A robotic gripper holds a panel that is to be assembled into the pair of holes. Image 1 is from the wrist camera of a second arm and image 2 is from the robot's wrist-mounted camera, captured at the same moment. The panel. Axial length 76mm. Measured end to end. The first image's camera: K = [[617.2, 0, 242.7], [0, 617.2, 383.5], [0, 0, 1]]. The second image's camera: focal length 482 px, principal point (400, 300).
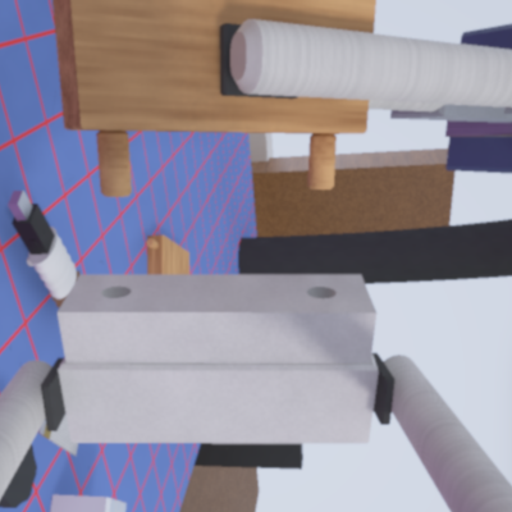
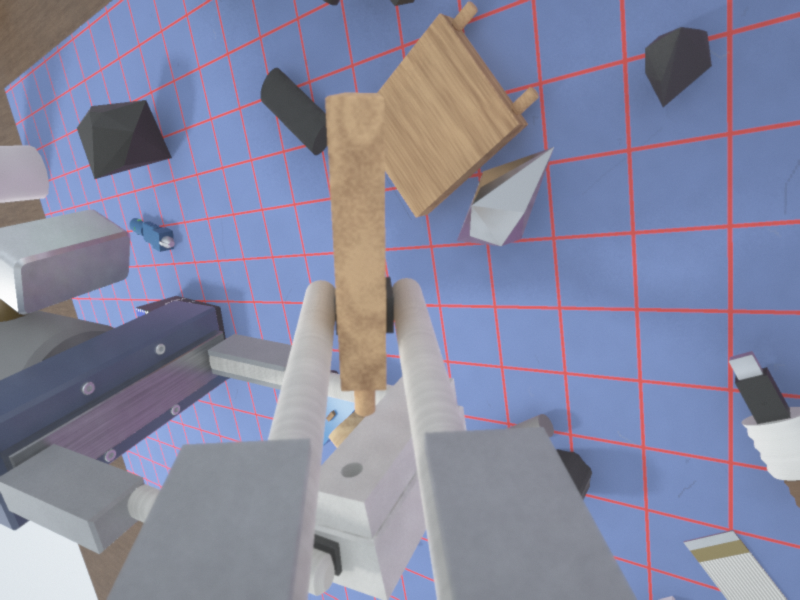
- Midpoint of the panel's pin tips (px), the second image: (366, 366)
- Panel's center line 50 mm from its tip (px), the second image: (361, 201)

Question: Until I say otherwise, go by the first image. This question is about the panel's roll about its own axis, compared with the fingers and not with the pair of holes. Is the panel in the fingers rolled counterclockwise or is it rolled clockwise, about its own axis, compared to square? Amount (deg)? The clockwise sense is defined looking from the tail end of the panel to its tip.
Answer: Clockwise, 2°
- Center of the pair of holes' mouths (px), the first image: (218, 292)
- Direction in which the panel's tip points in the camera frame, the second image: [0.00, 0.91, 0.40]

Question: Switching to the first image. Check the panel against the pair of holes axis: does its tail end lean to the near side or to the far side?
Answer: Far side

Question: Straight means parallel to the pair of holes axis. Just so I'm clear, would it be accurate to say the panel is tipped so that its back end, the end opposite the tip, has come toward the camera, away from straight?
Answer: No

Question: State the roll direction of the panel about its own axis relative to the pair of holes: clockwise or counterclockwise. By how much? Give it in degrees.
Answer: Counterclockwise, 29°
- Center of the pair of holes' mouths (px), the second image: (388, 425)

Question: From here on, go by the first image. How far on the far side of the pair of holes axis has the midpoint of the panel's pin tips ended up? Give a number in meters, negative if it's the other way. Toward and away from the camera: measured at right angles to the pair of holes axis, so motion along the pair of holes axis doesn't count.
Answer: -0.002
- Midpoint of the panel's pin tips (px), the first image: (227, 192)
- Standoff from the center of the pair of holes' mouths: 0.022 m
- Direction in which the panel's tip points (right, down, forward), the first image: [-0.01, 0.93, 0.36]
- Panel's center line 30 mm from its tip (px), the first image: (226, 13)
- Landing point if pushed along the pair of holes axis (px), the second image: (378, 428)
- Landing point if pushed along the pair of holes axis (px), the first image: (228, 296)
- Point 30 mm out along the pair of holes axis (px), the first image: (215, 145)
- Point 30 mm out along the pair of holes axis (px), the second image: (371, 339)

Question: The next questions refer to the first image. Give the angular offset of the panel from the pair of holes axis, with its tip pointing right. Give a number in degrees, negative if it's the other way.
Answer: -1
